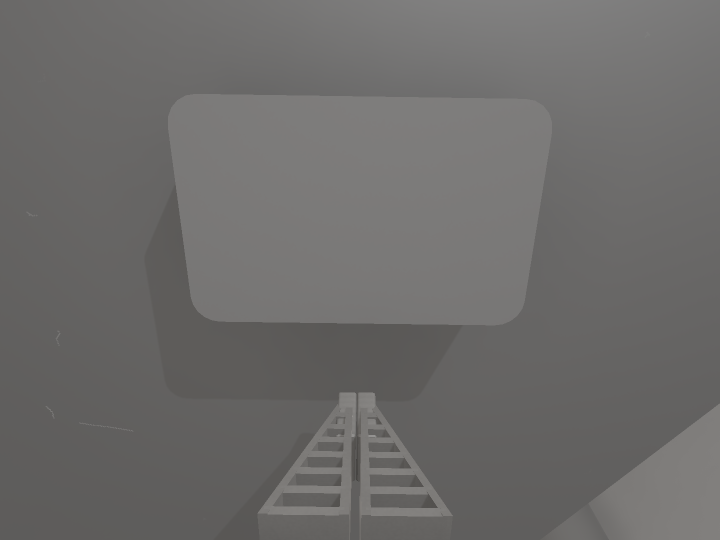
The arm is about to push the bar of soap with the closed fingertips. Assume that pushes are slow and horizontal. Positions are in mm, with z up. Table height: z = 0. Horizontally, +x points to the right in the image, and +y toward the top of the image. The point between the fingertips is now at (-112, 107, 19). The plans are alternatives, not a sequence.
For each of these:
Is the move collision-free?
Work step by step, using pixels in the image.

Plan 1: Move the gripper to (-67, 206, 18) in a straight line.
Path of the gripper's tip: (356, 413) to (533, 89)
Height above the table: 19 mm to 18 mm
After 31 mm, a finger hits the bar of soap at (417, 323).
Answer: No.

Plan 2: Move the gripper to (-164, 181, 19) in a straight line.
Path of the gripper's tip: (356, 413) to (162, 190)
Height above the table: 19 mm to 19 mm
After 36 mm, a finger hits the bar of soap at (298, 321).
Answer: No.
